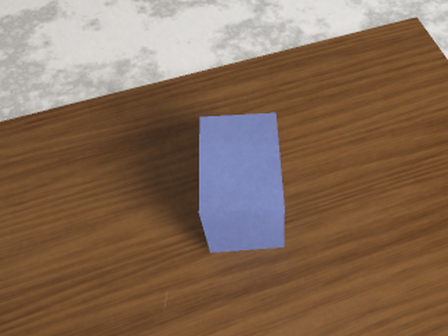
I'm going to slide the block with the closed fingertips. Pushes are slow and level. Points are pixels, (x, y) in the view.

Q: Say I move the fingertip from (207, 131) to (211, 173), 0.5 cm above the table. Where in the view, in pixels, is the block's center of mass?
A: (242, 183)

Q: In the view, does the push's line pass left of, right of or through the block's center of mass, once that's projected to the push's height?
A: Left of it

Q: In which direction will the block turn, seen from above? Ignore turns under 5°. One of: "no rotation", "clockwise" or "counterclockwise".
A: counterclockwise
